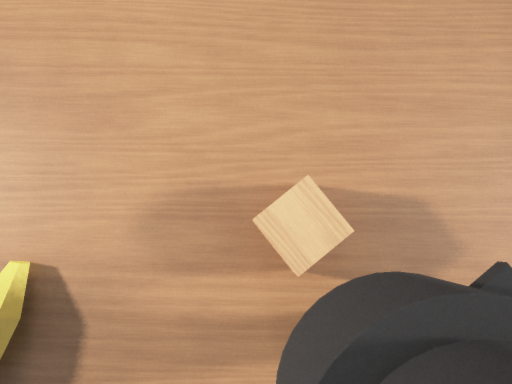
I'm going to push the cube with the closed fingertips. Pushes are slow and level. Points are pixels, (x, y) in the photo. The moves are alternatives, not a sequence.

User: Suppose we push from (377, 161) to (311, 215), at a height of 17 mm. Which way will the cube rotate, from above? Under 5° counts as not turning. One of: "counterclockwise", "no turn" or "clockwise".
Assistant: no turn

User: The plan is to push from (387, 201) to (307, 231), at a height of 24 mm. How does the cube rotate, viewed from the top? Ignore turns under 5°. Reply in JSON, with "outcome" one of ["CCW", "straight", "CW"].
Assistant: {"outcome": "CW"}

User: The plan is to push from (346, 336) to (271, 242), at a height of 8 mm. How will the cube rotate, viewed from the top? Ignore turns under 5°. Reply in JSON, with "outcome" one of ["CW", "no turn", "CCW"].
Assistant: {"outcome": "CW"}

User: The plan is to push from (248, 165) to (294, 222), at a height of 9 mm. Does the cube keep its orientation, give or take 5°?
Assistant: Yes.

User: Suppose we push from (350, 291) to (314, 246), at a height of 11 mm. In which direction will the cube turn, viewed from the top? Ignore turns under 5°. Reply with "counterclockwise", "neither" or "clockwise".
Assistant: neither

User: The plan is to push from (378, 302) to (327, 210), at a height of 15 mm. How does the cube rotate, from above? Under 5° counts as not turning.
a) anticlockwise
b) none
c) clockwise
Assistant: a

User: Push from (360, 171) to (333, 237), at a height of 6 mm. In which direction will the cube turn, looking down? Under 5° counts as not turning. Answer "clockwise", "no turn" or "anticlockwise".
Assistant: clockwise

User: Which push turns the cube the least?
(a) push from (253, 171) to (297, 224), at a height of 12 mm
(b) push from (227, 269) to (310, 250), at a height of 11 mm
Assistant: (a)
